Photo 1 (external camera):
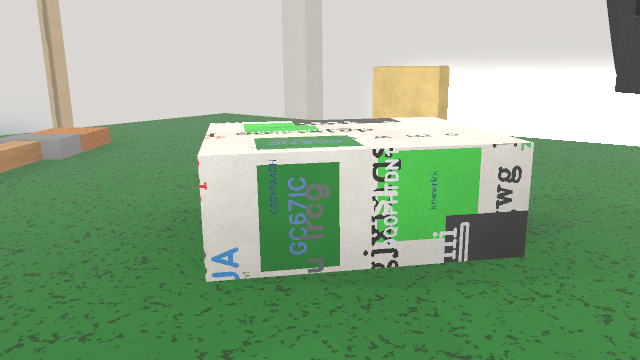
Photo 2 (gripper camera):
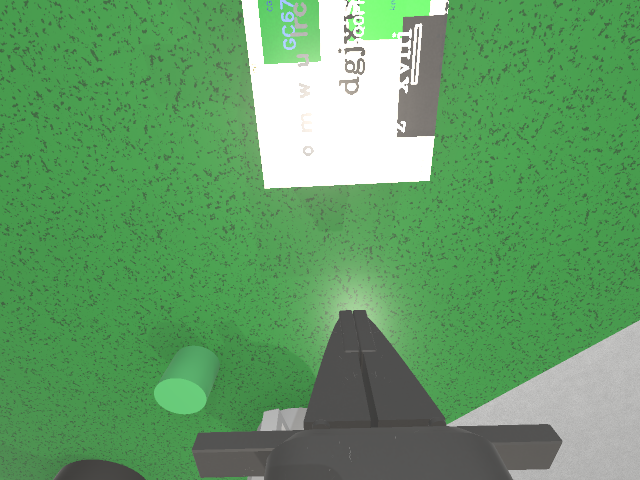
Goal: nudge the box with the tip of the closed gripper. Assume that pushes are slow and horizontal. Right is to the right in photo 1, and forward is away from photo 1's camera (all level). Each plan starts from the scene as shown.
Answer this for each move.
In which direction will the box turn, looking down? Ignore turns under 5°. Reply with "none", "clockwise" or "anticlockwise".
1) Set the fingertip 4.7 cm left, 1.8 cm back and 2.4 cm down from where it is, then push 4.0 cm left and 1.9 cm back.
clockwise
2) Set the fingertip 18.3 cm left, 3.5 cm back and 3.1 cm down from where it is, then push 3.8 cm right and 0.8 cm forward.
none
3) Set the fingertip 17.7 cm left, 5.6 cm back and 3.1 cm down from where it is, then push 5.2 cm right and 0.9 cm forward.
anticlockwise
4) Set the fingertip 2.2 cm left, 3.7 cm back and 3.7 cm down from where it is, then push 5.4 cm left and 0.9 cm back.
clockwise
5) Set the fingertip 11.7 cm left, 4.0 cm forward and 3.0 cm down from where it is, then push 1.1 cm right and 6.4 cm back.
clockwise
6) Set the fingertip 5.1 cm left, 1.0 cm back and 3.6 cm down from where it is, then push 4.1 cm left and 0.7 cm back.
none
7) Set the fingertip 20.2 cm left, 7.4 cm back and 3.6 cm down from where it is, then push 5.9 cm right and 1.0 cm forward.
anticlockwise
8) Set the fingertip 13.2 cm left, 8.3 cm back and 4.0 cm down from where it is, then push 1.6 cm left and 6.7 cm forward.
clockwise
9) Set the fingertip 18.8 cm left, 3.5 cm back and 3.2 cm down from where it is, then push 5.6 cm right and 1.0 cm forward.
none
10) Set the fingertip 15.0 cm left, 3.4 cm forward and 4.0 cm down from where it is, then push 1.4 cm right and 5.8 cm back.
anticlockwise
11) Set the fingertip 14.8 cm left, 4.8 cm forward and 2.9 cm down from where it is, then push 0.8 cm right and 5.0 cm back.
anticlockwise
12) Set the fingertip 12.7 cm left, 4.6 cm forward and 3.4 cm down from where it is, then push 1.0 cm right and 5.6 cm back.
none
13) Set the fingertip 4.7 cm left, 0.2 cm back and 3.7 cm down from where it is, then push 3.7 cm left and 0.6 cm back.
none
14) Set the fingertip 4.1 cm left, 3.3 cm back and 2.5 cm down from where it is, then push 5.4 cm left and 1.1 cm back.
clockwise
